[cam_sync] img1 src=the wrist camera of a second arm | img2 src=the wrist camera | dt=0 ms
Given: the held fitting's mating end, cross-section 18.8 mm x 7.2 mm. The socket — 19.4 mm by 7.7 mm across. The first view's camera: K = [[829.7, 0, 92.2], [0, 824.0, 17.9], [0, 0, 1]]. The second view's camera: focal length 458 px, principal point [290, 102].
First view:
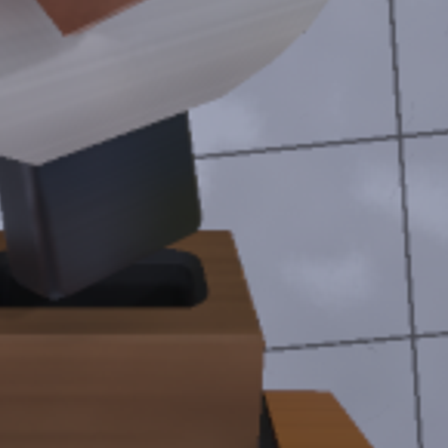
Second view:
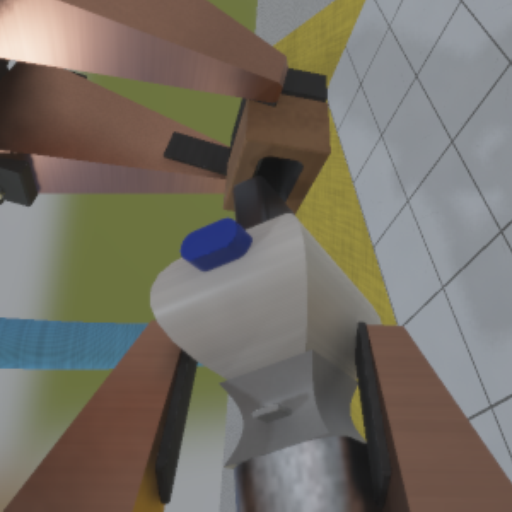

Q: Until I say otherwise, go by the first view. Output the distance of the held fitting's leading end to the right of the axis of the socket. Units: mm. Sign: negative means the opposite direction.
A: 1.8
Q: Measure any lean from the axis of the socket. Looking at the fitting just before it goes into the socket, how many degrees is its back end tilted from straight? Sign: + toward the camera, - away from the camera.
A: -8.8°
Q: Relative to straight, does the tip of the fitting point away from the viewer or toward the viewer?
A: toward
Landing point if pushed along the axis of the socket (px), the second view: [265, 188]
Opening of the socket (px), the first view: [92, 277]
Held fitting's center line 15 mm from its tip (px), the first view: [88, 97]
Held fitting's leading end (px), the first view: [112, 253]
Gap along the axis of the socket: 3.3 mm
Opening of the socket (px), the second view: [272, 184]
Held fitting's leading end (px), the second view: [264, 201]
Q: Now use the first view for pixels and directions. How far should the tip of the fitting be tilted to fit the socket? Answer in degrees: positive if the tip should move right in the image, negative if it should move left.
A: -8.6°
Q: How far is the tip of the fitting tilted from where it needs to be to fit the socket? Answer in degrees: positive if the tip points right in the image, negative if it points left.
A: +8.6°
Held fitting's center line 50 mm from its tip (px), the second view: [313, 494]
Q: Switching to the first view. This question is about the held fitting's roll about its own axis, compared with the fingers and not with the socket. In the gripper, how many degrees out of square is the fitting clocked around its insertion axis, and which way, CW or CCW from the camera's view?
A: 26.0° CCW
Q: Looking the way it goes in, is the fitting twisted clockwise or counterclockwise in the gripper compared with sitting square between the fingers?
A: It's twisted counterclockwise in the gripper.
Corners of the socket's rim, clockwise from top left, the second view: [264, 157], [300, 163], [278, 208], [246, 203]
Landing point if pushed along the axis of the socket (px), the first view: [112, 283]
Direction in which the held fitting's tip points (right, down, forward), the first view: [0.15, 0.98, 0.13]
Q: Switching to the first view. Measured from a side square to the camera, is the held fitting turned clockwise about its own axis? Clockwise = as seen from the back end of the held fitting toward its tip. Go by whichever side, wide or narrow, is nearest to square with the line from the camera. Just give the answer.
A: No
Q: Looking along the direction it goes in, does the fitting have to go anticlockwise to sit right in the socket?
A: No
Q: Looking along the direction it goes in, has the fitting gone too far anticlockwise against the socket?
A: Yes
